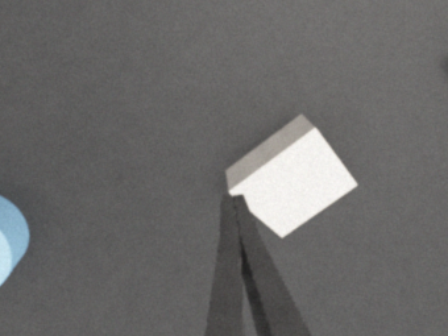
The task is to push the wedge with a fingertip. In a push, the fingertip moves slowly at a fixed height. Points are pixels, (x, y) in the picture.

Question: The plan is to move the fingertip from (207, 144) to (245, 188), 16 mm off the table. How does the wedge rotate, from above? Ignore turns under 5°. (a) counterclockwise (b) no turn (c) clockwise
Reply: a
